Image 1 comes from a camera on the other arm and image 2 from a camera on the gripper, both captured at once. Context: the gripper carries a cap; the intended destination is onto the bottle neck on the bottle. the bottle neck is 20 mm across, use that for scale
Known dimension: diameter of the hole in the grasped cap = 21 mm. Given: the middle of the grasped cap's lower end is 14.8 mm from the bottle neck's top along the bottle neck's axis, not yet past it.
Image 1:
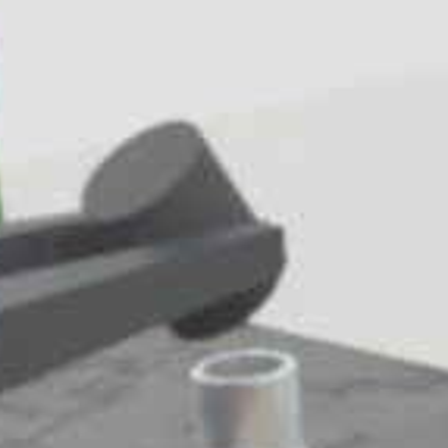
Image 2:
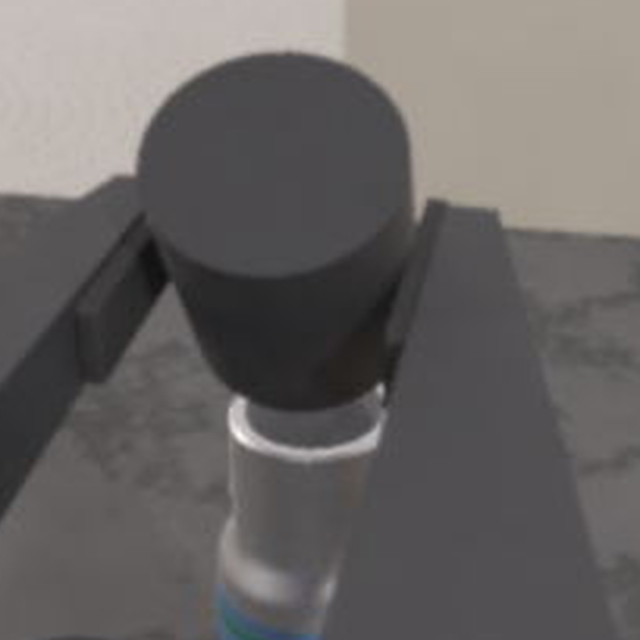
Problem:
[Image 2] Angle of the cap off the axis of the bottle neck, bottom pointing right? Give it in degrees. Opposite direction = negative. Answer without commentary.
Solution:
+6
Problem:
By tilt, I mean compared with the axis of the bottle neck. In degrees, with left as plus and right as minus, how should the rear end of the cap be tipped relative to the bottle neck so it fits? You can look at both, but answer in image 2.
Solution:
-6°
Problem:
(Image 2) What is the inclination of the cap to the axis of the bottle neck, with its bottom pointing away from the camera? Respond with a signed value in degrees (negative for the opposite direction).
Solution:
+32
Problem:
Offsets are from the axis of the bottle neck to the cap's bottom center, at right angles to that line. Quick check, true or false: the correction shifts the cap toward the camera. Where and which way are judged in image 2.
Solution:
False
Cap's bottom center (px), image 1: (226, 292)
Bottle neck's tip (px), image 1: (243, 366)
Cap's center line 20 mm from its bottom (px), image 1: (170, 213)
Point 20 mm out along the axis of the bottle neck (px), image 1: (233, 262)
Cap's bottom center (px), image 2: (308, 310)
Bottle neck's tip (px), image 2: (315, 408)
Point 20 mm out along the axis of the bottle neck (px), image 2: (314, 260)
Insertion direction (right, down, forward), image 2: [-0.09, 0.89, 0.45]
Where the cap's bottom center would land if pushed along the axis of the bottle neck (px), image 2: (309, 418)
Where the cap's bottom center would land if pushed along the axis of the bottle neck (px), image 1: (233, 369)
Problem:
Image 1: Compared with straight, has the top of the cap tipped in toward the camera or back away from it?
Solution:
It has tipped 21 degrees in toward the camera.
